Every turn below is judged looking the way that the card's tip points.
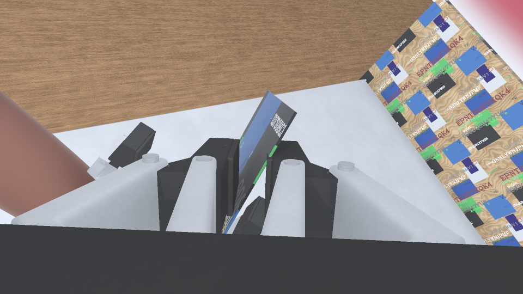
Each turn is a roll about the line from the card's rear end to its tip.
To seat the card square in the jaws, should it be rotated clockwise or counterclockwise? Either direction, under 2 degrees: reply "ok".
counterclockwise
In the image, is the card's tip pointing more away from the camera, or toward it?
away
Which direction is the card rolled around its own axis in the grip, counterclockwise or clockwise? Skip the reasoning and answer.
clockwise
